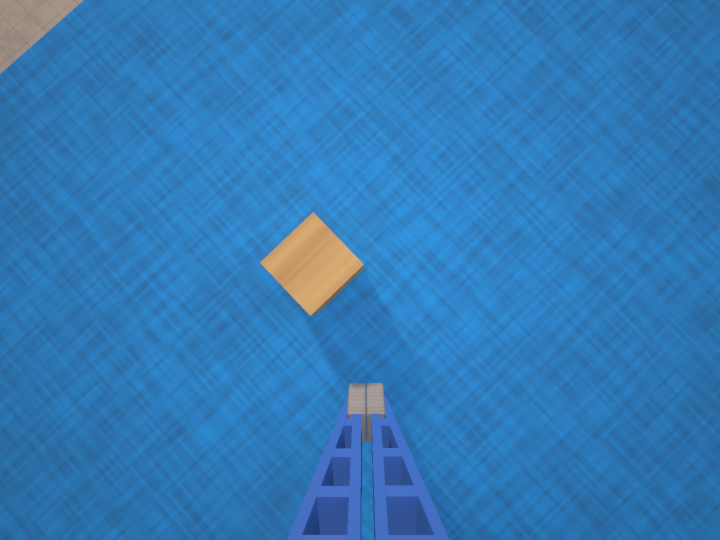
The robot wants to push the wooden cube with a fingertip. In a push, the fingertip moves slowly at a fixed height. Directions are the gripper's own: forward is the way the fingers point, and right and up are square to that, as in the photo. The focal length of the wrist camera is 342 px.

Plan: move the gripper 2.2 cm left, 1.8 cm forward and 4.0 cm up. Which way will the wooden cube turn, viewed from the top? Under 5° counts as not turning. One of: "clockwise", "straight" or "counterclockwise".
clockwise

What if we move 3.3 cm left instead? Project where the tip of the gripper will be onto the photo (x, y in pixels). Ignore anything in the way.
[287, 397]
